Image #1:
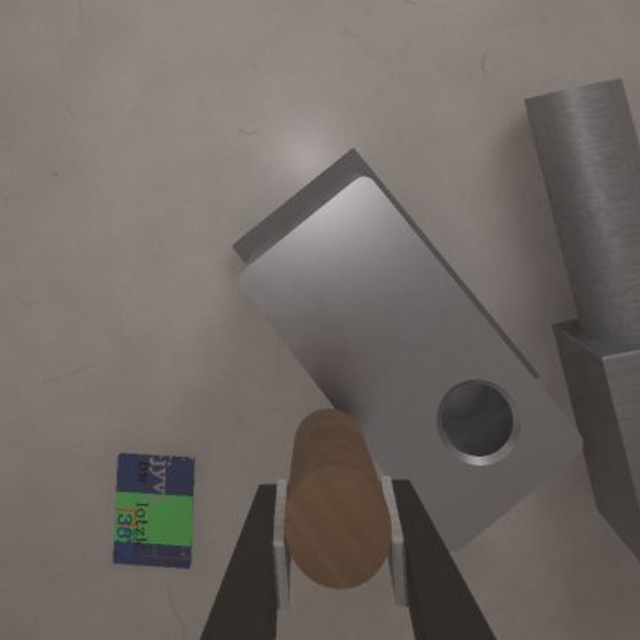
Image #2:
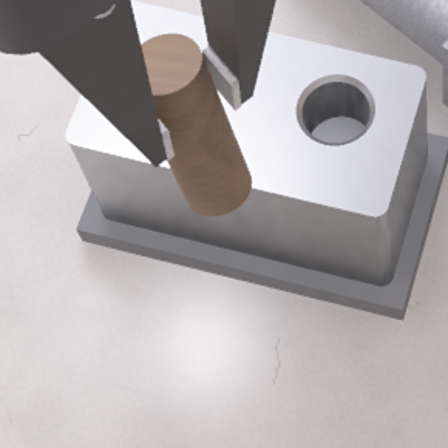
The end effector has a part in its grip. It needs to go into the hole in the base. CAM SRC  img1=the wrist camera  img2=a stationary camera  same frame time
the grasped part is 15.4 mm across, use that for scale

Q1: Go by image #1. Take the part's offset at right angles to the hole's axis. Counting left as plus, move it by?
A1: -32.6 mm

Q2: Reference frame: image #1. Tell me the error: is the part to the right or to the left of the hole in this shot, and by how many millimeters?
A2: To the left, 32.6 millimeters

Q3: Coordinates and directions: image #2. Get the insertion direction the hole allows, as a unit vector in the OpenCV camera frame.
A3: [-0.01, 0.50, 0.87]

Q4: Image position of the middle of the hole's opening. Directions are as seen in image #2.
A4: (335, 109)

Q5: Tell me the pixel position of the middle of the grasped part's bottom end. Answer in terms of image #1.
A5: (329, 447)

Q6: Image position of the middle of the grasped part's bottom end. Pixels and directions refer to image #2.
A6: (218, 186)

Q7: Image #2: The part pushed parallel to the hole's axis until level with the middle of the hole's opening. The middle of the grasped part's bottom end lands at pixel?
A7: (222, 199)

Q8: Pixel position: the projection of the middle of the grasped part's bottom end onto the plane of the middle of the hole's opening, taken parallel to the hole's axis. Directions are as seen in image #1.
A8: (328, 432)

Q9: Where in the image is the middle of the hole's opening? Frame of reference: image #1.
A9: (478, 422)

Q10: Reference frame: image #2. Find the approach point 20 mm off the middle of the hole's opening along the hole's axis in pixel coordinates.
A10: (330, 70)

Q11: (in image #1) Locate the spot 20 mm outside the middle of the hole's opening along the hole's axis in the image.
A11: (507, 466)

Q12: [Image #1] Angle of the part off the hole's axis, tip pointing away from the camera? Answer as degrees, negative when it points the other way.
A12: +11

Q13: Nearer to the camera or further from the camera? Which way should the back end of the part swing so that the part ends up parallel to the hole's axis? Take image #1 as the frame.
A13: further

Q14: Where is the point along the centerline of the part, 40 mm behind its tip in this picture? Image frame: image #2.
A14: (172, 81)

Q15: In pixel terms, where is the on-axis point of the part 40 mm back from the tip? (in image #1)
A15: (336, 511)

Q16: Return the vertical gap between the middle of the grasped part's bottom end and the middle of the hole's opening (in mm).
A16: 7.4 mm

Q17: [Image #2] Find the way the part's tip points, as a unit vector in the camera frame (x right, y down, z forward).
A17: [0.12, 0.62, 0.77]

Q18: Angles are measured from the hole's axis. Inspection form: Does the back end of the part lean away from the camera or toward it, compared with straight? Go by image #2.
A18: The back end leans 11° away from the camera.

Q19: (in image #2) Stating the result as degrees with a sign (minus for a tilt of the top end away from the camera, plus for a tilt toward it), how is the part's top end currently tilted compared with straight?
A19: -11°
